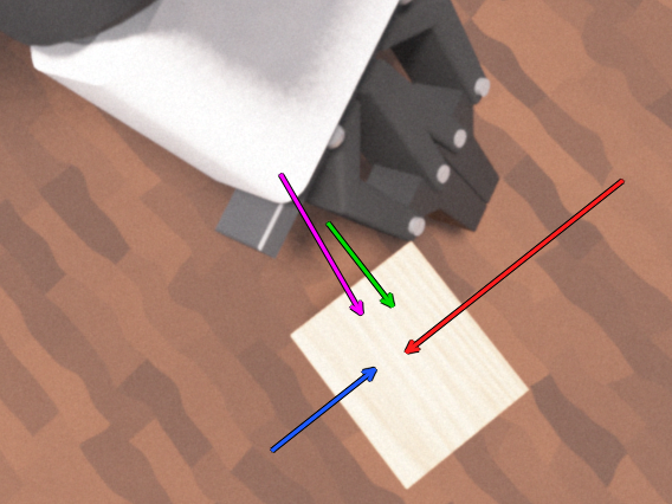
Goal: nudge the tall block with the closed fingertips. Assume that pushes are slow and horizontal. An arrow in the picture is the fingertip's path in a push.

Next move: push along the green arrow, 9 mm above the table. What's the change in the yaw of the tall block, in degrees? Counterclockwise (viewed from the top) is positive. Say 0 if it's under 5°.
-22

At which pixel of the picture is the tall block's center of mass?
(387, 349)
